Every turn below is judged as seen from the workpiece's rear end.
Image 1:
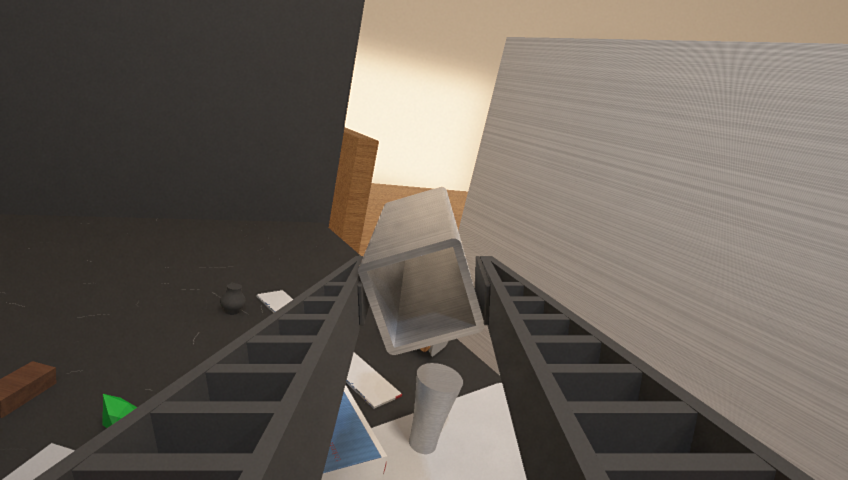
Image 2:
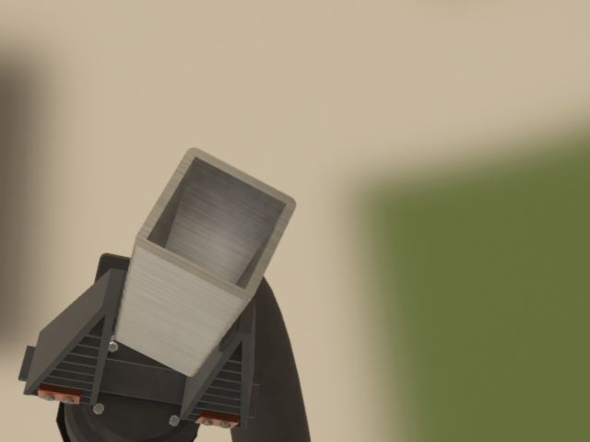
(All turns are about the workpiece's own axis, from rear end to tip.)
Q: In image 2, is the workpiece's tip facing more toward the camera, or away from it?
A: Toward
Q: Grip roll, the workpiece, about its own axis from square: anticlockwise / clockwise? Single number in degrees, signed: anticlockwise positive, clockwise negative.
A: 17
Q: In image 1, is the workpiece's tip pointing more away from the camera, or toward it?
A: Away
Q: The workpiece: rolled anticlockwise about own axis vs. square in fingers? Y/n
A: Yes
